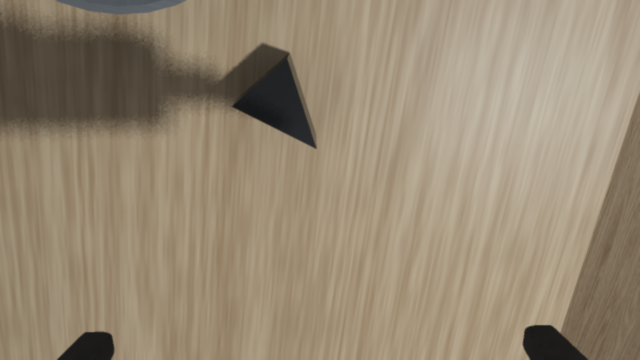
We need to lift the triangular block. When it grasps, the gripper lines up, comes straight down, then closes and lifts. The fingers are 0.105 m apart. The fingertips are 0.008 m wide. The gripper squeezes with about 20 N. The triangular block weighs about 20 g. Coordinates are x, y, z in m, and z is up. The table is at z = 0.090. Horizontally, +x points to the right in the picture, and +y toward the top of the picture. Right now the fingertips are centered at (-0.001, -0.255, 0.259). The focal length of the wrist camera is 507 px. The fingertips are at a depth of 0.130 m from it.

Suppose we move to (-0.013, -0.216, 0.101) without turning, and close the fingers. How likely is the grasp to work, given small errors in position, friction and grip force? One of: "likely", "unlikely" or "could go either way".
could go either way

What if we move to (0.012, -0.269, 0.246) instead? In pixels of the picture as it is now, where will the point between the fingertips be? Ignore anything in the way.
(365, 352)

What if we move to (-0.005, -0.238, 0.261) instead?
(305, 286)
